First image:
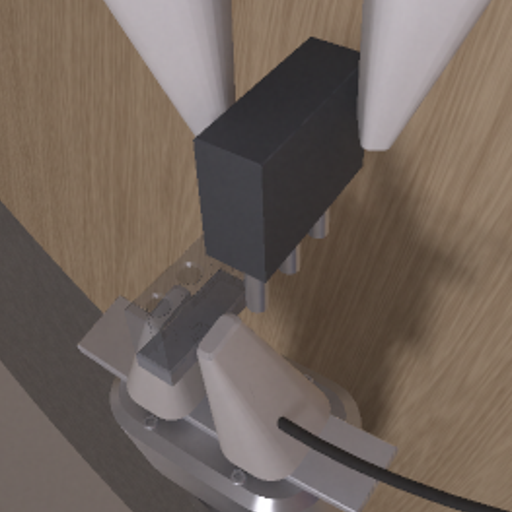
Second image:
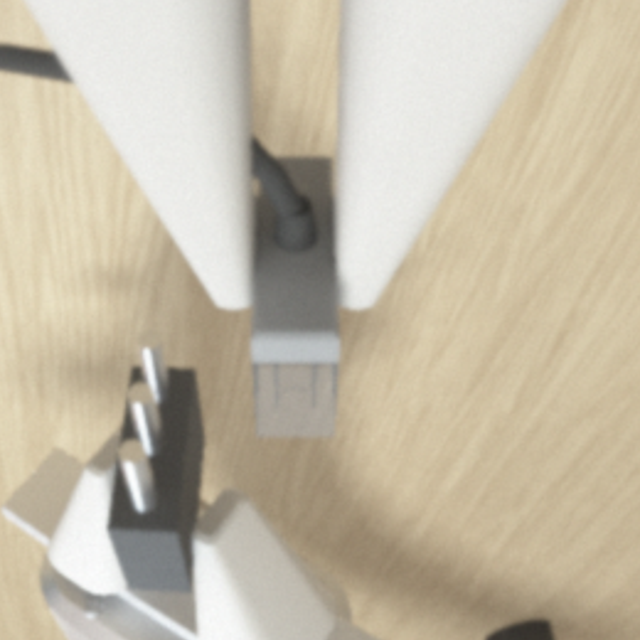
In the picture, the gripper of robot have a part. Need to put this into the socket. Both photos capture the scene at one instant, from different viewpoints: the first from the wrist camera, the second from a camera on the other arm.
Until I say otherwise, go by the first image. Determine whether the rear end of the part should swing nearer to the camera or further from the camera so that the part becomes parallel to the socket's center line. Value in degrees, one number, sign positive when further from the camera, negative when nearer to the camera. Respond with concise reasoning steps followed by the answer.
Tip at (289, 265)
30 mm back along its center line: (289, 156)
If it were straight, that would be at (289, 156)
The difference has a component of 0.0 px nearer to the camera
At about 3.56 px/mm, that's 0.0 / 3.56 = 0.0 mm
Its rear end leans asin(0.0 / 30) = 0° that way
Answer: 0
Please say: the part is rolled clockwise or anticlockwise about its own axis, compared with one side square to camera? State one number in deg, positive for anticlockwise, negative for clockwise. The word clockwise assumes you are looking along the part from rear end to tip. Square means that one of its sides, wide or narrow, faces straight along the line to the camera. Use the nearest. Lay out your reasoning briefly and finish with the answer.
Across its tip, its midline runs from (280, 261) to (298, 269)
Square to the camera, that would run from (279, 265) to (299, 265)
So it's rolled about 32° clockwise
Answer: -32
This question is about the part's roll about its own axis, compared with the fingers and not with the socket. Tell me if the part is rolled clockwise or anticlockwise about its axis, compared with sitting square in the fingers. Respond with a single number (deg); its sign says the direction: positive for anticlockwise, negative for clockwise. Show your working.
Across its tip, its midline runs from (280, 261) to (298, 269)
Square in the fingers, that would run from (279, 265) to (299, 266)
So it's rolled about 31° clockwise
Answer: -31
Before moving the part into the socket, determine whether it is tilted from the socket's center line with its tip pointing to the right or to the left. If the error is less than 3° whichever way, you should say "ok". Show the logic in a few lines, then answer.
Tip at (289, 265)
30 mm back along its center line: (289, 156)
If it were straight, that would be at (289, 156)
The difference has a component of 0.0 px to the left
At about 5.47 px/mm, that's 0.0 / 5.47 = 0.0 mm
Its rear end leans asin(0.0 / 30) = 0° that way
Answer: ok
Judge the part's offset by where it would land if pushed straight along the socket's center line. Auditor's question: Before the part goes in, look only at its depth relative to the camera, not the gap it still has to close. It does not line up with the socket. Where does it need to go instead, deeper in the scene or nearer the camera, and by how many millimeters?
Deeper in the scene, 15.2 mm
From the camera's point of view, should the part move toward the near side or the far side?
Toward the far side.
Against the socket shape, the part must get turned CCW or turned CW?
CW
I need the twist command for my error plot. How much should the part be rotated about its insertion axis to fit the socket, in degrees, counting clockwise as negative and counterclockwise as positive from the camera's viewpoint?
-2°
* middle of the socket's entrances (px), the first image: (189, 273)
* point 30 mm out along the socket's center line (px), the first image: (176, 180)
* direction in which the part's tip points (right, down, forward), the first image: [0.00, 0.80, 0.60]
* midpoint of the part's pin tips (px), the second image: (141, 393)
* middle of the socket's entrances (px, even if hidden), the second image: (295, 343)
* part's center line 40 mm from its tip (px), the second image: (166, 503)
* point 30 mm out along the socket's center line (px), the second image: (295, 444)
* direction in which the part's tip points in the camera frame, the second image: [0.00, -0.69, -0.72]
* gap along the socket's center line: 17.3 mm
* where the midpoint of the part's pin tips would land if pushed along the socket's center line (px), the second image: (127, 331)
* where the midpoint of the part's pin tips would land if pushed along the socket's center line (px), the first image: (289, 315)
